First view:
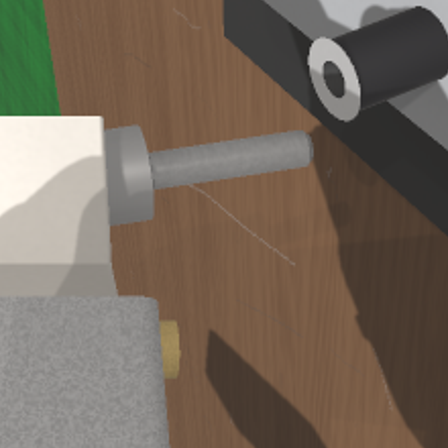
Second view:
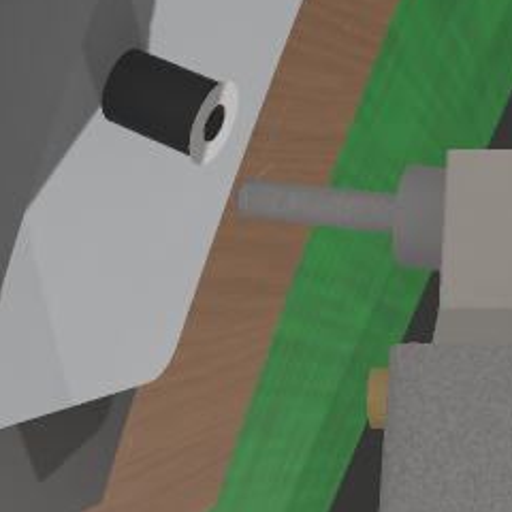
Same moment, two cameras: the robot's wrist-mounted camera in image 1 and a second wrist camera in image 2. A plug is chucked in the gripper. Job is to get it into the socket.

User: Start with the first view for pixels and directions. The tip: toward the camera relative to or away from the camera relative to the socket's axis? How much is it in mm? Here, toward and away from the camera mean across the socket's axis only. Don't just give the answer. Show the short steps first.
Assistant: The first view: tip at (309, 147), socket at (334, 79)
The second view: tip at (240, 196), socket at (214, 123)
Let g be the gap along the axis, d the offset away from the first view's camera, and s the offset downward in the first view
s ≈ 5.9 mm
In the first view it looks 4.9 mm out along the axis: 0.88 g + 0.47 d - 0.01 s = 4.9
In the second view it looks 5.5 mm out along the axis: 0.91 g - 0.32 d - 0.27 s = 5.5
Solving: g = 6.9 mm, d = -2.4 mm
Answer: 2.4 mm toward
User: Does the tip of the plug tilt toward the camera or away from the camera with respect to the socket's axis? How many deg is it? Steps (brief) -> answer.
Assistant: If it were straight, the plug would be seen about 64° from end-on
It's seen about 74° from end-on
Its tail end leans 74 - 64 = 10° away from the camera, so its tip points toward the camera
Answer: 10° toward
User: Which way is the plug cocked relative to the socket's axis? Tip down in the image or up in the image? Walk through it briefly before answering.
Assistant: Tip at (309, 147)
20 mm back along its center line: (125, 175)
If it were straight, that would be at (143, 214)
The difference has a component of 42.5 px up in the image
At about 9.46 px/mm, that's 42.5 / 9.46 = 4.5 mm
Its tail end leans asin(4.5 / 20) = 13° that way, so its tip points down in the image
Answer: Down
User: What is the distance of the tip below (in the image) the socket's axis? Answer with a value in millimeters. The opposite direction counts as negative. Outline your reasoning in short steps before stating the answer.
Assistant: Tip at (309, 147), socket at (334, 79)
Gap along the axis ≈ 6.9 mm
Pushed straight in, it lands at (364, 125)
Its miss has a component of 53.6 px down in the image
Scale that way ≈ 9.12 px/mm
Offset = 53.6 / 9.12 = 5.9 mm
Answer: 5.9
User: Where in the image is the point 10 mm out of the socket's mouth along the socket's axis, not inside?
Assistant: (255, 110)
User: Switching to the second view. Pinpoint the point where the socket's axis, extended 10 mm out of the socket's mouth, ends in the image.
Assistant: (293, 156)
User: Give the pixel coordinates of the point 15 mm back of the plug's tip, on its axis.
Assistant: (377, 212)
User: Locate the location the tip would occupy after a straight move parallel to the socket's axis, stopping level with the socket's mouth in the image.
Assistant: (185, 172)
